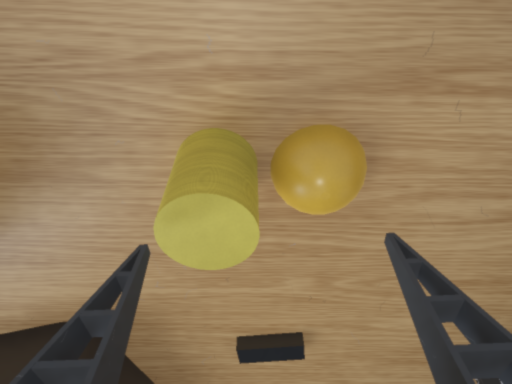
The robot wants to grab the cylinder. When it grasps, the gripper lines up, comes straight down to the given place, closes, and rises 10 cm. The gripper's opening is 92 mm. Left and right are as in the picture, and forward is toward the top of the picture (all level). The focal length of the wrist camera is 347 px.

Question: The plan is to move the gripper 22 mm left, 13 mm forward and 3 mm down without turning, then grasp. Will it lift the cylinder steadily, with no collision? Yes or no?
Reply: No

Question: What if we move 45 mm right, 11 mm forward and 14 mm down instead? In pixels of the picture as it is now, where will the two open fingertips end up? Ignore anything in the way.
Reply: (263, 203) and (492, 192)

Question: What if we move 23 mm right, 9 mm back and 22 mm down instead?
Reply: (214, 226) and (415, 217)

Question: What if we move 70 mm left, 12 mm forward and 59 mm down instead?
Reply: (33, 148) and (214, 138)

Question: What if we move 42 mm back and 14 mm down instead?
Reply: (171, 286) and (357, 278)

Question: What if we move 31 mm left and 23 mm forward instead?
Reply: (48, 204) and (309, 190)

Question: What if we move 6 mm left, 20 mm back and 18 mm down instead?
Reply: (154, 251) and (351, 242)

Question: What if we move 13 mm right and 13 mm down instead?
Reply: (187, 225) and (407, 215)
